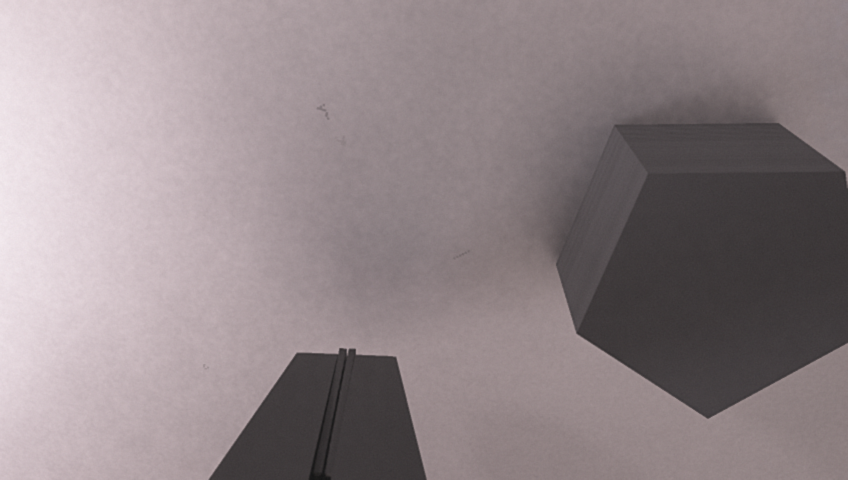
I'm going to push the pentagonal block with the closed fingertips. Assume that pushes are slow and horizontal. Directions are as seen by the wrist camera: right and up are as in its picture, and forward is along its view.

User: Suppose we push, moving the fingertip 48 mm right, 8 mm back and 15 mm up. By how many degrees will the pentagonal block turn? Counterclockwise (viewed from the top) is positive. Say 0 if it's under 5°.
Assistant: 0
